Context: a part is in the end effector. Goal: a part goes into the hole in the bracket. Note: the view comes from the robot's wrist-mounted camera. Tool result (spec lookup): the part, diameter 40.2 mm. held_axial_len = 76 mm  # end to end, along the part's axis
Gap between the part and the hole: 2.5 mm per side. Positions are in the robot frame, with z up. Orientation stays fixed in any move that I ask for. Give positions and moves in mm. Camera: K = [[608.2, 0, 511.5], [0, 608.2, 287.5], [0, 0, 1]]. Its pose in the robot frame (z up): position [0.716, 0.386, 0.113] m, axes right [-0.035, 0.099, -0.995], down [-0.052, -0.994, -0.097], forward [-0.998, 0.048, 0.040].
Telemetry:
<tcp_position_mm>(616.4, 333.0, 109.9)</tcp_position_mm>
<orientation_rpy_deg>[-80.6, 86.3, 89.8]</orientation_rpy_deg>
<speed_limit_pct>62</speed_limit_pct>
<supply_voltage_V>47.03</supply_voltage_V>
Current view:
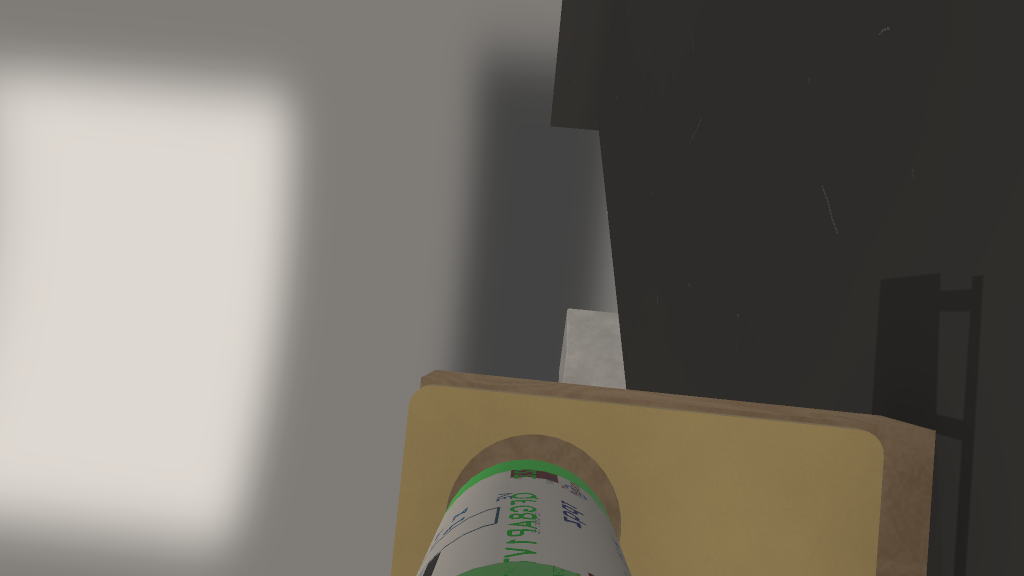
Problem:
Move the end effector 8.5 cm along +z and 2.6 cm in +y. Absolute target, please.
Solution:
(616.4, 359.0, 194.9)
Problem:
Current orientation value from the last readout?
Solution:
[-80.6, 86.3, 89.8]
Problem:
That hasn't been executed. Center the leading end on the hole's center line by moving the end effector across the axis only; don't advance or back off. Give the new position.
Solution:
(616.4, 332.9, 108.4)
